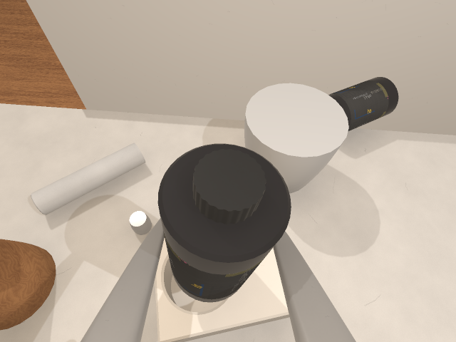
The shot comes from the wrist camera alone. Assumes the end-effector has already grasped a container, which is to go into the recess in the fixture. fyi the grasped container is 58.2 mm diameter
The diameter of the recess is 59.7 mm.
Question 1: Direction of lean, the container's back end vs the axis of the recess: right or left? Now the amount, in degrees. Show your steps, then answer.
Lower end at (210, 260)
50 mm back along its center line: (215, 236)
If it were straight, that would be at (208, 237)
The difference has a component of 7.7 px right
At about 1.67 px/mm, that's 7.7 / 1.67 = 4.6 mm
Its back end leans asin(4.6 / 50) = 5° that way, so its lower end points left
So: Right, 5°
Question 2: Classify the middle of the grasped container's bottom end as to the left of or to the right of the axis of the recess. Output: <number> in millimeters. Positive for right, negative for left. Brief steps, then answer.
Lower end at (210, 260), recess at (198, 272)
Gap along the axis ≈ 30.1 mm
Pushed straight in, it lands at (211, 269)
Its miss has a component of 12.3 px right
Scale that way ≈ 1.18 px/mm
Offset = 12.3 / 1.18 = 10.4 mm
So: 10.4
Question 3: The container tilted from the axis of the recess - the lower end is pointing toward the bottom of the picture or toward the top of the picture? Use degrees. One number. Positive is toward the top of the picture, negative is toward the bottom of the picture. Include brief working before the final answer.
Lower end at (210, 260)
50 mm back along its center line: (215, 236)
If it were straight, that would be at (208, 237)
The difference has a component of 0.7 px toward the top of the picture
At about 1.62 px/mm, that's 0.7 / 1.62 = 0.4 mm
Its back end leans asin(0.4 / 50) = 0° that way
So: 0
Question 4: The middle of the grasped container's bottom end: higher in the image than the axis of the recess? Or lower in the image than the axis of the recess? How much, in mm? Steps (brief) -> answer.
Lower end at (210, 260), recess at (198, 272)
Gap along the axis ≈ 30.1 mm
Pushed straight in, it lands at (211, 269)
Its miss has a component of 2.3 px toward the top of the picture
Scale that way ≈ 1.23 px/mm
Offset = 2.3 / 1.23 = 1.9 mm
So: Higher, 1.9 mm
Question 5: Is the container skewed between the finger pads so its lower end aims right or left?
Left
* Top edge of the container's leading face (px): (211, 226)
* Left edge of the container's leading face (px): (174, 259)
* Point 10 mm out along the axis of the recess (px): (198, 269)
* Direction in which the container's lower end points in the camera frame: [-0.11, 0.56, 0.82]
